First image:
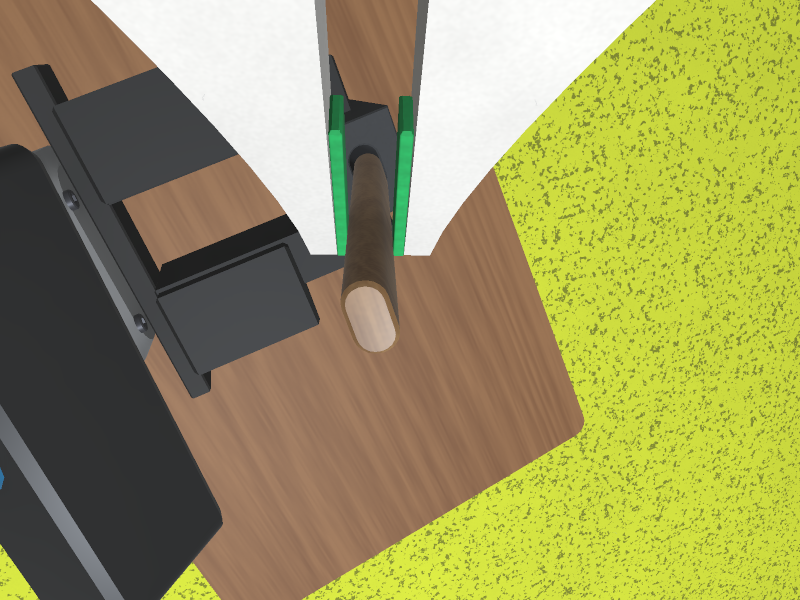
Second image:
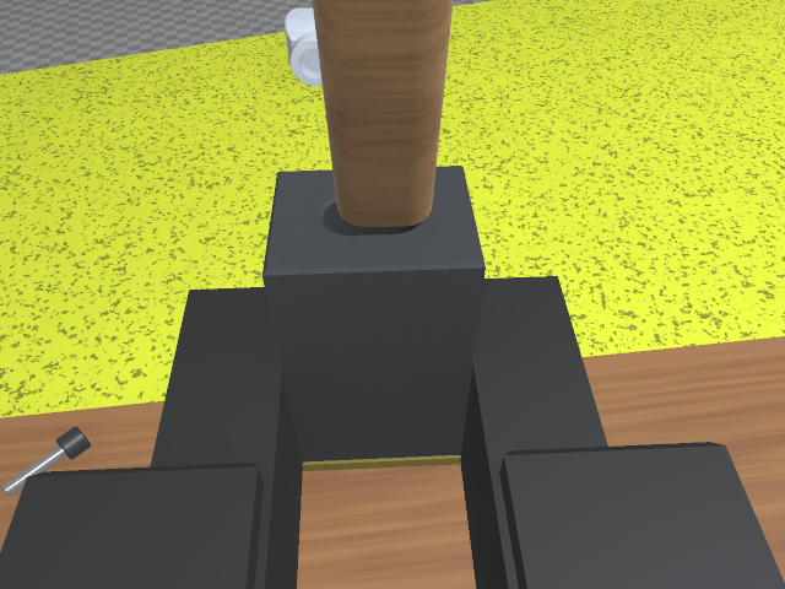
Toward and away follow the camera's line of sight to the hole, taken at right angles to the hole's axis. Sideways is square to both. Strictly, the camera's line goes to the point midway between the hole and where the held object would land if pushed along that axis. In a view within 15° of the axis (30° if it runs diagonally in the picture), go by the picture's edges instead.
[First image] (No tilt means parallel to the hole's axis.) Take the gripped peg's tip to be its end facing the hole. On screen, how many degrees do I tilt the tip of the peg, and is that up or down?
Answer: 12°, down
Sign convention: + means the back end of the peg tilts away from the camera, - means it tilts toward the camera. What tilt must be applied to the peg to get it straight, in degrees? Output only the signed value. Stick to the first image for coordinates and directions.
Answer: +12
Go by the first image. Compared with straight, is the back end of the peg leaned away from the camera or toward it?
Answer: Toward the camera
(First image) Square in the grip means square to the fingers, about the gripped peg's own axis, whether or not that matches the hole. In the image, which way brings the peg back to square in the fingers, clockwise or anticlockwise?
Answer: clockwise
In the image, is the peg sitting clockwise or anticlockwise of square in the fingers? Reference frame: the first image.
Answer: anticlockwise
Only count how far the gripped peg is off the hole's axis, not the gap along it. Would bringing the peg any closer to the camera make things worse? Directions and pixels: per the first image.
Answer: No
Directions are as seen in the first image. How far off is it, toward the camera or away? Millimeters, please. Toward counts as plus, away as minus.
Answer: -1 mm
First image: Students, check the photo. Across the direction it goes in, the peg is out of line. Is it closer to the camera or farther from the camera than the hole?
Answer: Farther
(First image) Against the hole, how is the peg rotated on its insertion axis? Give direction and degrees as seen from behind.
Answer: Clockwise 2°
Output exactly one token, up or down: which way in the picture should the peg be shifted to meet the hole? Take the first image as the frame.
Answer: up
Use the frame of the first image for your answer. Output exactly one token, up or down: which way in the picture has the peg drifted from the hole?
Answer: down
